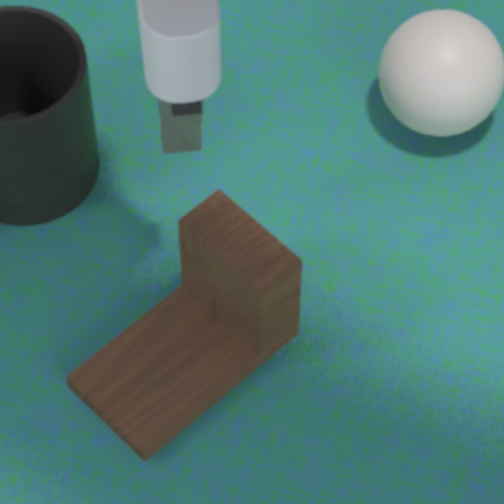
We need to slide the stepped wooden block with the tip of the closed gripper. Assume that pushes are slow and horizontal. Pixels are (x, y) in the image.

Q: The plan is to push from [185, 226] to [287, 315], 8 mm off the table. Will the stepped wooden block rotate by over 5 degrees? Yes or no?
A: Yes
